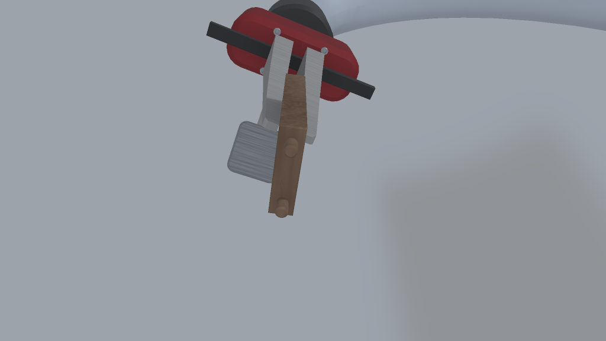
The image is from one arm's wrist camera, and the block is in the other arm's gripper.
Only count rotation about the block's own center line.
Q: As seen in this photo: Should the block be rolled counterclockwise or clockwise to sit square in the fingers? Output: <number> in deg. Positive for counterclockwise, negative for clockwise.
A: -13
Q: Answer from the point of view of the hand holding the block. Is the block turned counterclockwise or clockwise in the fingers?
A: clockwise
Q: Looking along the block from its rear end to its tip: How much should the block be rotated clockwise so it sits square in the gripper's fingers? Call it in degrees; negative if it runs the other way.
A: -13
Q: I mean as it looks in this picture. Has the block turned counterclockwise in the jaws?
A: yes
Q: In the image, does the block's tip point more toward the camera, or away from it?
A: toward
